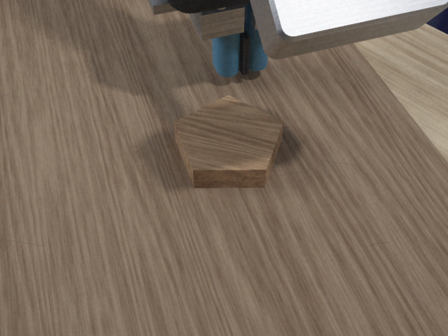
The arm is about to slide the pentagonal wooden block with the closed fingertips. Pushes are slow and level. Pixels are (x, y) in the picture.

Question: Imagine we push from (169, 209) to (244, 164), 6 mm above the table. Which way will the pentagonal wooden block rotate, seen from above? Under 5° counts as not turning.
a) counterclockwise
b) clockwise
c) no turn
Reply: a
